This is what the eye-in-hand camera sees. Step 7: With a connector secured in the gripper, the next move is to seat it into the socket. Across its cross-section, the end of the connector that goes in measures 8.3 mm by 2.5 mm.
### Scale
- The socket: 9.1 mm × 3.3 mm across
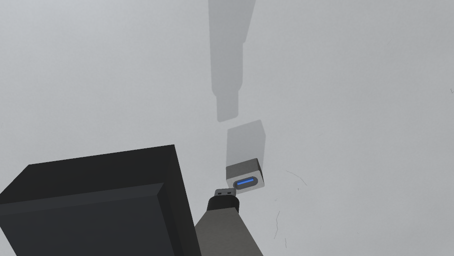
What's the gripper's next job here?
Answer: Swing the connector's tail end 6° right, pivoting on its tip. Turn it 10° counterclockwise, as seen from its tail end. Shift the connector 7.9 mm right. Then push it straight in.
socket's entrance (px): (245, 183)
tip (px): (225, 190)
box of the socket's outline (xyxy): [234, 177, 256, 188]
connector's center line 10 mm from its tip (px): (223, 207)
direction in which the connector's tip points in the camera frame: [0.10, -0.43, 0.90]
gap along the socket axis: 4.2 mm
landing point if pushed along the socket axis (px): (225, 184)
